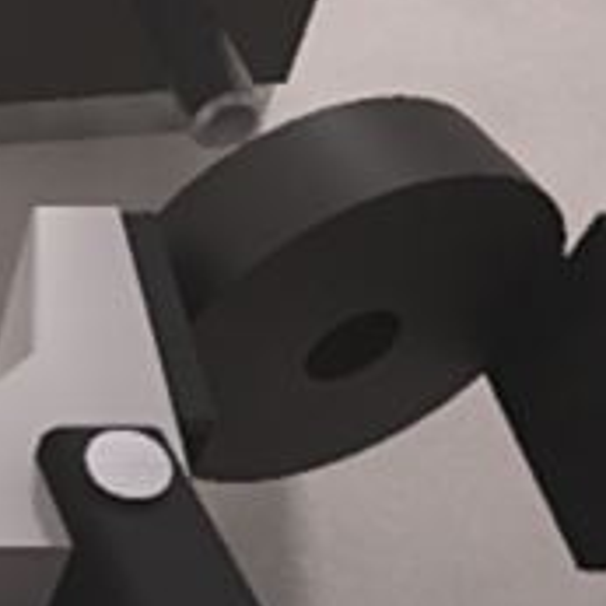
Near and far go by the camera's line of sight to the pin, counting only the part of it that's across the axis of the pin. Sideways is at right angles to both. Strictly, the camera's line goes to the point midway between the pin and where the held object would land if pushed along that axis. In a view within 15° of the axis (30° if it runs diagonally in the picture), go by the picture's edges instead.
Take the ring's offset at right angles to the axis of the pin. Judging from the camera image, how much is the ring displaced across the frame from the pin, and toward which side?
1 mm toward the left
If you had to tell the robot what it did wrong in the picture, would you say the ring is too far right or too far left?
I'd say it's too far left.
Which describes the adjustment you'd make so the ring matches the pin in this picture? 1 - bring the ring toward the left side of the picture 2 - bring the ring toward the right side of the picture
2
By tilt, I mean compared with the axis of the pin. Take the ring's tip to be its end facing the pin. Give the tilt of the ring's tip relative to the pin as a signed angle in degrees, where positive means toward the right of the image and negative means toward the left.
-9.3°
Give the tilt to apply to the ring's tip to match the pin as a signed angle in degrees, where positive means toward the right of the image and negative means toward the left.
+9.3°
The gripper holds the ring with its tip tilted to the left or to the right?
The tip is tilted to the left.
